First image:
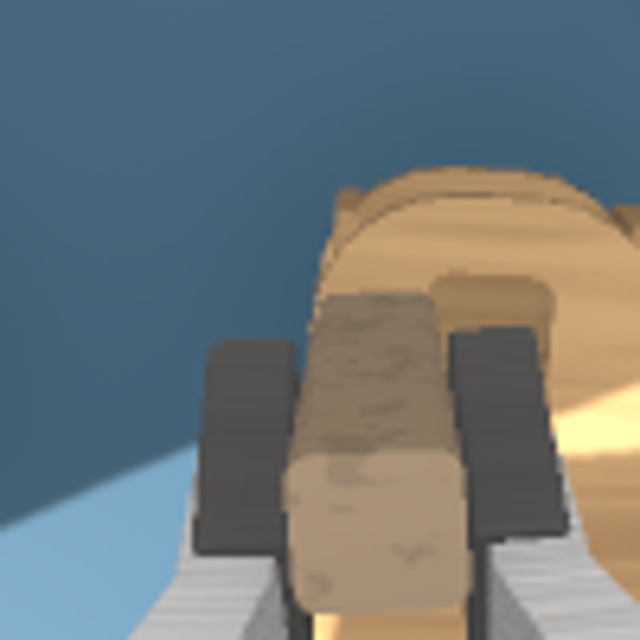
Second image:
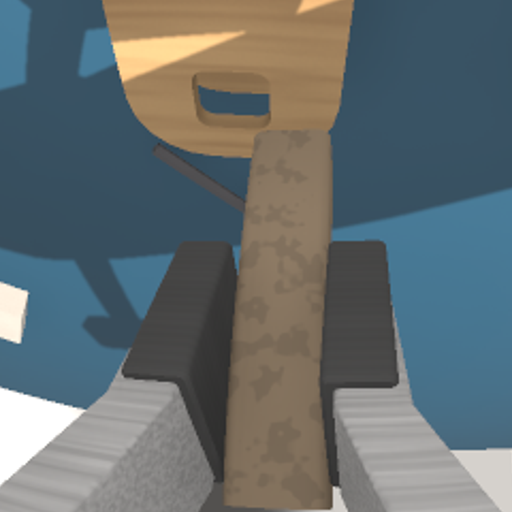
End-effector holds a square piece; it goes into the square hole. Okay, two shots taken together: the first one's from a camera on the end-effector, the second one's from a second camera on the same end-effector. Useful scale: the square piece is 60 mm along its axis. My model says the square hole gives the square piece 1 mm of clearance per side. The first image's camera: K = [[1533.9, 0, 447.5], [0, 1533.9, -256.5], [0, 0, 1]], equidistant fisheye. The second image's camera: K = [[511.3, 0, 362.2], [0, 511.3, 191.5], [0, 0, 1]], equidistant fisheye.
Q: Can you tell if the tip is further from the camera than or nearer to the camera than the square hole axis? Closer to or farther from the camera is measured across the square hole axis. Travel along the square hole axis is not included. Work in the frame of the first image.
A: Nearer
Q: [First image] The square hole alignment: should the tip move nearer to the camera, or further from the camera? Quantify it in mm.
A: 3.7 mm further
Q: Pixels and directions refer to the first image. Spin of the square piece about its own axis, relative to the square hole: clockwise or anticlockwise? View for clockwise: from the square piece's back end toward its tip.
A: Anticlockwise
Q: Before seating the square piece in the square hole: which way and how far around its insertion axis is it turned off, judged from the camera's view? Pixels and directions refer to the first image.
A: counterclockwise 7.1°
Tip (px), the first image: (378, 348)
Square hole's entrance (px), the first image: (487, 335)
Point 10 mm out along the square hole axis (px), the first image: (494, 357)
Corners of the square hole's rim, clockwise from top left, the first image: (428, 271), (555, 277), (545, 396), (420, 391)
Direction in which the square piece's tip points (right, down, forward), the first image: [-0.04, 0.15, 0.99]
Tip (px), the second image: (294, 154)
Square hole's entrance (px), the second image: (231, 101)
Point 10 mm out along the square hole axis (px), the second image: (223, 138)
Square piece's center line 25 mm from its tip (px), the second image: (287, 278)
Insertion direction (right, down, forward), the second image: [-0.02, -0.81, 0.59]
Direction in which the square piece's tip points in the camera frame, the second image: [-0.02, -0.82, 0.57]
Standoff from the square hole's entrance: 12.2 mm
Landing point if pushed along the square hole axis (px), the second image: (298, 108)
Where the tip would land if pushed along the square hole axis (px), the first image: (377, 322)
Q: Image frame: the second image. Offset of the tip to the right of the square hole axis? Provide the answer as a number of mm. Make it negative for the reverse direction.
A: 13.5
